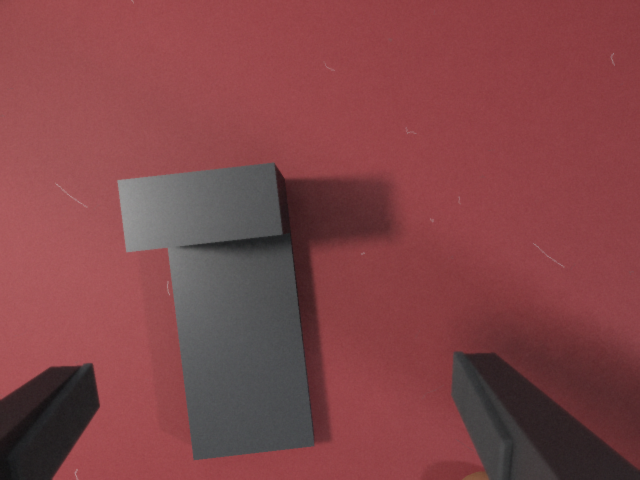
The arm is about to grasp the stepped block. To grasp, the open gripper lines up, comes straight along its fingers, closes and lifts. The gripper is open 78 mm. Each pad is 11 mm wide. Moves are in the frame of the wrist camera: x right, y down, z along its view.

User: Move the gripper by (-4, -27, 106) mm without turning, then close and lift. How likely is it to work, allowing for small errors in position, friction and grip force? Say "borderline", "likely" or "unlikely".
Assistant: unlikely

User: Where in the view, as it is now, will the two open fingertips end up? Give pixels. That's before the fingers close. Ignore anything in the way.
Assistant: (196, 251) and (380, 245)

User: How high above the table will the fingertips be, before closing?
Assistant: 44 mm
